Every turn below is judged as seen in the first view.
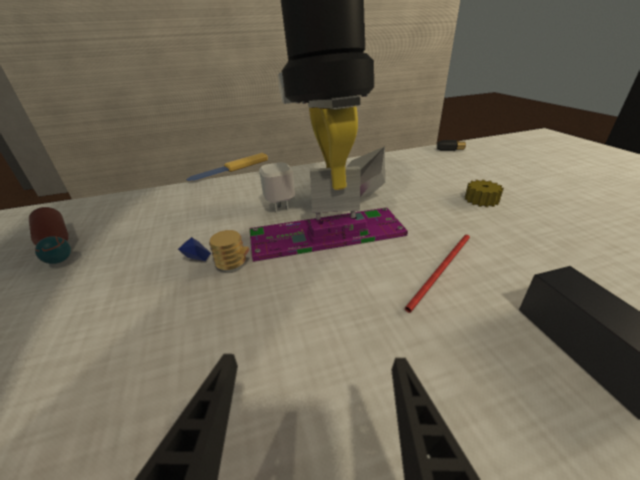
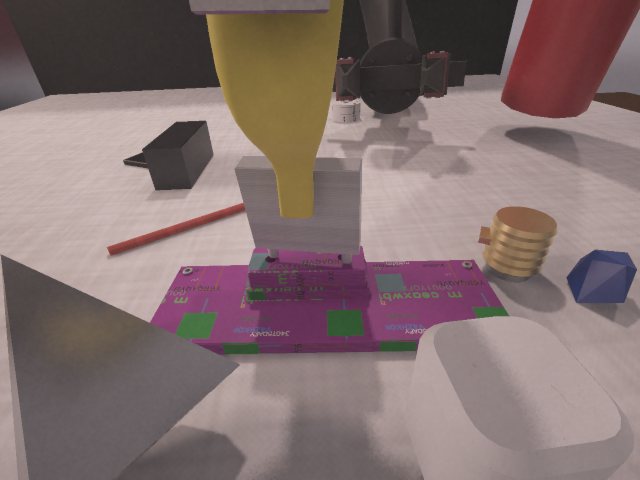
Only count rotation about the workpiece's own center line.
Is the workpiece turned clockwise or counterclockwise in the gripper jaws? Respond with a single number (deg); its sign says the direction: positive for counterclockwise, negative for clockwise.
-10
